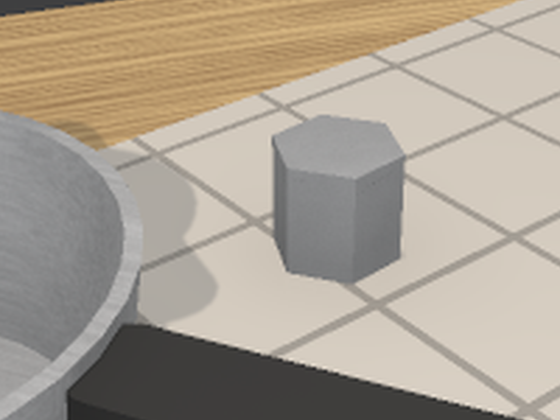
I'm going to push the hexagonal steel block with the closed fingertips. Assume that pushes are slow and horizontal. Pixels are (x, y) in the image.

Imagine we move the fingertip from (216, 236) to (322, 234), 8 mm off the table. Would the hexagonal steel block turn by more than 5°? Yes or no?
Yes
